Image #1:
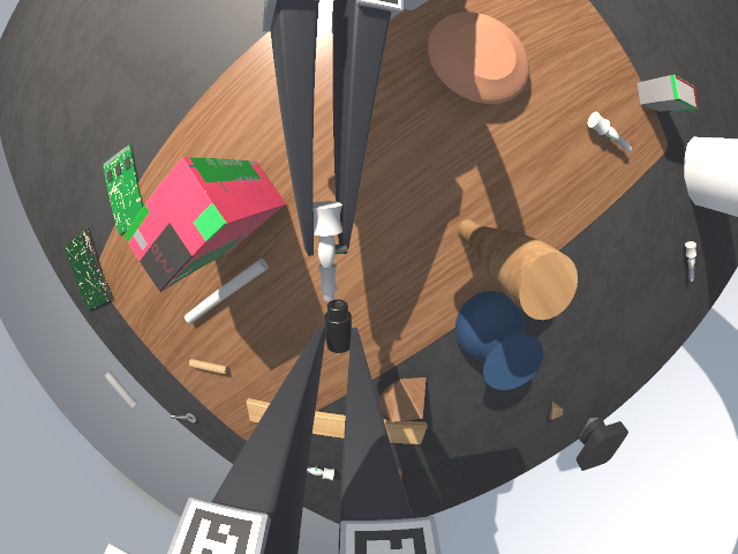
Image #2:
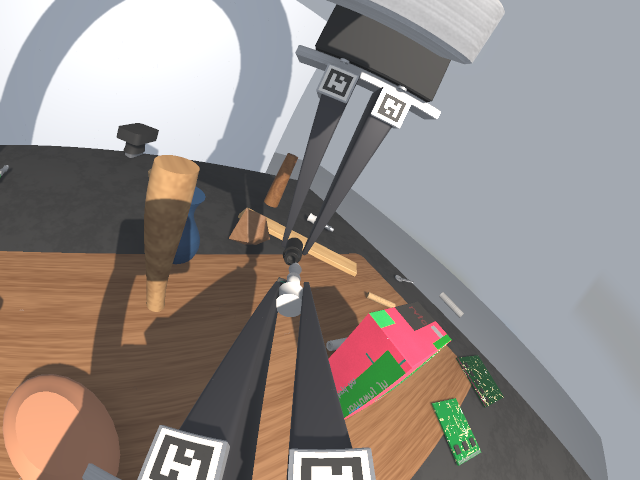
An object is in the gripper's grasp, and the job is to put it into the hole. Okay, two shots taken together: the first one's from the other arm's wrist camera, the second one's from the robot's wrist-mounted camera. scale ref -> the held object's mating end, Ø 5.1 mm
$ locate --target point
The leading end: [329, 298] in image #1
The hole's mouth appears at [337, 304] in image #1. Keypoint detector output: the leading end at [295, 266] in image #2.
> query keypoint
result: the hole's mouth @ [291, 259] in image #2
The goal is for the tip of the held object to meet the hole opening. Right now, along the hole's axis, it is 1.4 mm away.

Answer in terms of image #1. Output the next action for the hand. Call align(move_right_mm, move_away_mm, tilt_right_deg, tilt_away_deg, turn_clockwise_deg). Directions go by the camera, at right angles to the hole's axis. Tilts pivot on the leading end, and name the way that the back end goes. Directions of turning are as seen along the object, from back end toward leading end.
align(3.7, -3.0, 0, 0, 0)
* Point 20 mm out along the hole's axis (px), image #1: [336, 263]
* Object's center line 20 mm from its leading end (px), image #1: [327, 258]
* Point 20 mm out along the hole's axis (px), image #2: [288, 274]
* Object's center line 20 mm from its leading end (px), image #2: [293, 281]
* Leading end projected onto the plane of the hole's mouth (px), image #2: [295, 265]
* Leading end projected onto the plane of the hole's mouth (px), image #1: [329, 301]
